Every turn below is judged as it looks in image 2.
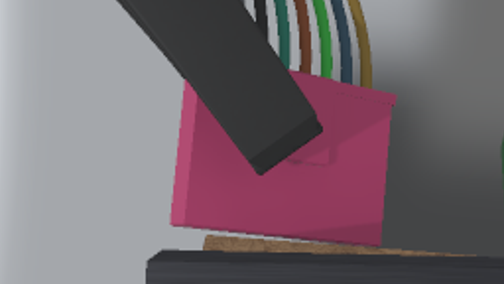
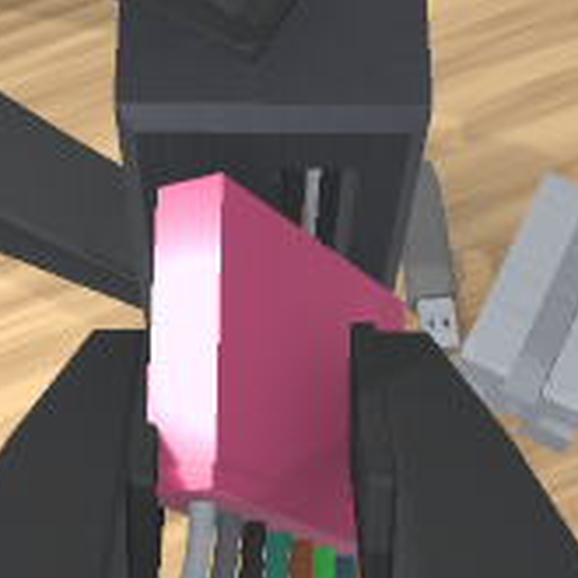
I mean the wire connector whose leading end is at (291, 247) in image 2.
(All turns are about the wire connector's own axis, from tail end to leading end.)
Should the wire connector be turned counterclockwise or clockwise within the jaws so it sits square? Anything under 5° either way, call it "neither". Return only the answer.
clockwise
